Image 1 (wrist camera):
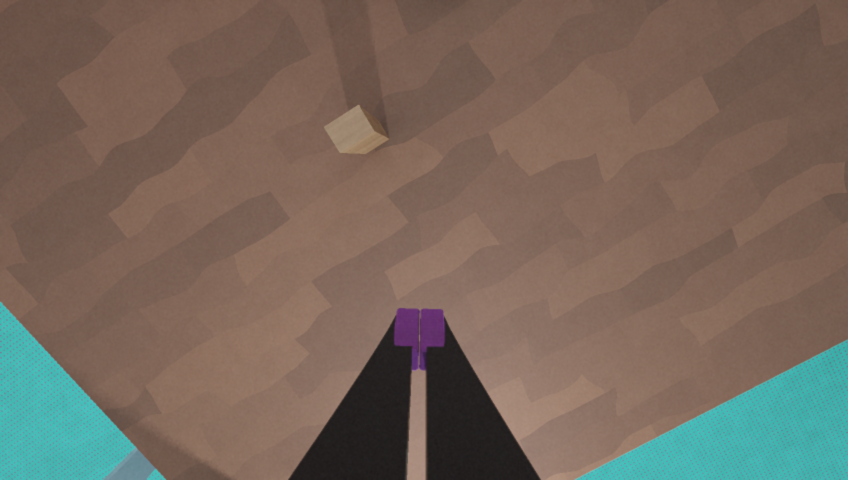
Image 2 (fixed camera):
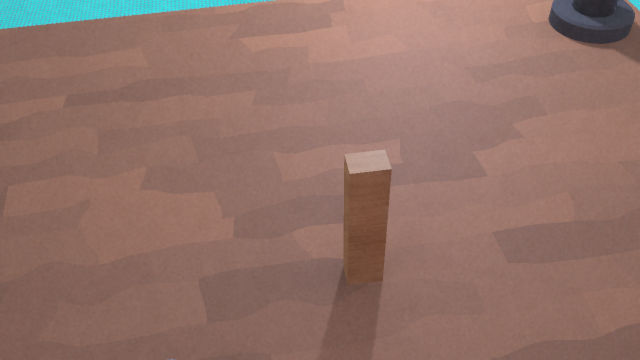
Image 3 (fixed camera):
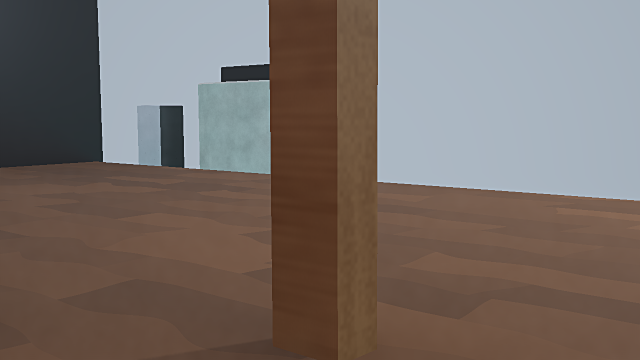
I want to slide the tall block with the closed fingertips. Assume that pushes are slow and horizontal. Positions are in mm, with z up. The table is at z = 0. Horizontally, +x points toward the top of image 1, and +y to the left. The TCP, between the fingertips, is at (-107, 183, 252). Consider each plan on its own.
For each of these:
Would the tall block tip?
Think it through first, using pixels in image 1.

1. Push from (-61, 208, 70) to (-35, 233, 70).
Center of mass: (362, 134)
Path: (389, 163) to (354, 128)
The push is 70 mm up, and the edge of the base is 11 mm past the center of mass.
Tipping takes table friction over about 0.2, and most tables have more.
Answer: Yes

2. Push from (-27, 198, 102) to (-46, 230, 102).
Center of mass: (362, 134)
Path: (399, 111) to (351, 141)
The push is 102 mm up, and the edge of the base is 14 mm past the center of mass.
Tipping takes table friction over about 0.1, and most tables have more.
Answer: Yes
